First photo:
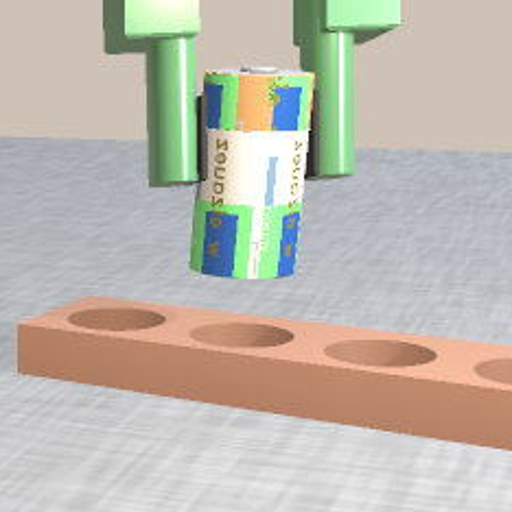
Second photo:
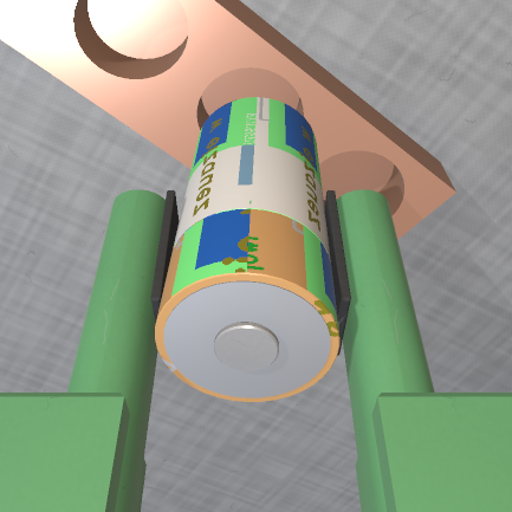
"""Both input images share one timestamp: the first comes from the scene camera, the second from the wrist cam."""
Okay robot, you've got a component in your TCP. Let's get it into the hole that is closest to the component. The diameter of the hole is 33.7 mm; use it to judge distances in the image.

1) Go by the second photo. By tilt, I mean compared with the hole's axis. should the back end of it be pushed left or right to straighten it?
right
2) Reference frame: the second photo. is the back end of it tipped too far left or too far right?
left
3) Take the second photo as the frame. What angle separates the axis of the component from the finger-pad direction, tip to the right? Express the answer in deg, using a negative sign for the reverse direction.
2
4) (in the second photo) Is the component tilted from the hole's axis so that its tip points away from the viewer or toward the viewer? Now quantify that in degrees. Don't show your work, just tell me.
1° toward
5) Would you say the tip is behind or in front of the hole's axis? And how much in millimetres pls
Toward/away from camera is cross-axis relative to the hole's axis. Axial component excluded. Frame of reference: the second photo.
2.3 mm in front
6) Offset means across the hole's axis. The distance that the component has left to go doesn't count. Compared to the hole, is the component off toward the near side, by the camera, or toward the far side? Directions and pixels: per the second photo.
Toward the near side, 2.3 mm.
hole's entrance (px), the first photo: (241, 335)
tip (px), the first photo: (241, 270)
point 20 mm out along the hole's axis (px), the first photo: (245, 274)
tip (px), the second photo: (256, 148)
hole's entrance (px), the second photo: (250, 116)
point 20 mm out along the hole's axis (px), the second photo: (249, 151)
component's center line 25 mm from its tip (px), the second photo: (253, 208)
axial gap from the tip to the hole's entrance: 22.0 mm
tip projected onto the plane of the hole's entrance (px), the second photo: (256, 109)
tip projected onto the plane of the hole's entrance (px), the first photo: (237, 336)
